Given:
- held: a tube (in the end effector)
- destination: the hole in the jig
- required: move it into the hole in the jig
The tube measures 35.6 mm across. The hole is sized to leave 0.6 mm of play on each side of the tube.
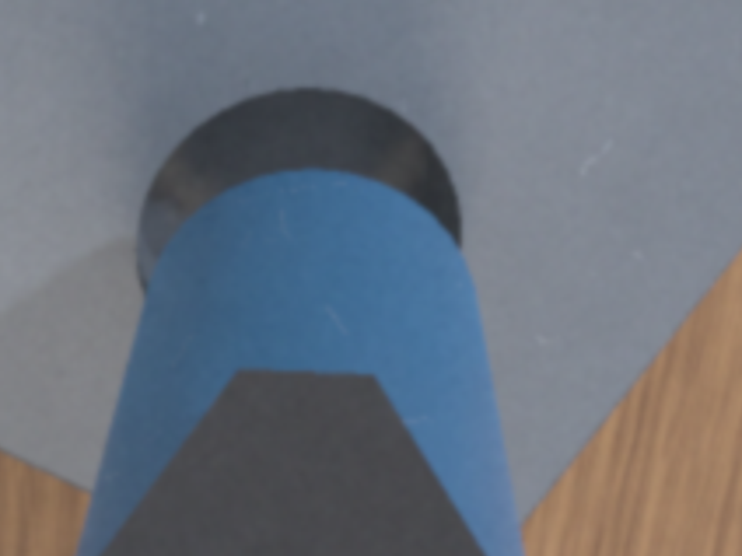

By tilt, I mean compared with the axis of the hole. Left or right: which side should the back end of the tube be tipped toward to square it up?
Right
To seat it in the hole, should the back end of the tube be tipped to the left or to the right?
right
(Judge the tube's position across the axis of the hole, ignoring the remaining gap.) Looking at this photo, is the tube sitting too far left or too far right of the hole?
It's sitting too far left.
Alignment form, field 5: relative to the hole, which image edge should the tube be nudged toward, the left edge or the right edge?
Right edge
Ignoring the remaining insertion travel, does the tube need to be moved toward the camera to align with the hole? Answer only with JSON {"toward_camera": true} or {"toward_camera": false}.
{"toward_camera": true}
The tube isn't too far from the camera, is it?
Yes, it is.
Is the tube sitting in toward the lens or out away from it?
out
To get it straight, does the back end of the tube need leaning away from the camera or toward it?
Away from the camera
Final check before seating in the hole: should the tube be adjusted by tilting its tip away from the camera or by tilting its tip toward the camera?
It should be adjusted by tilting its tip 3° toward the camera.
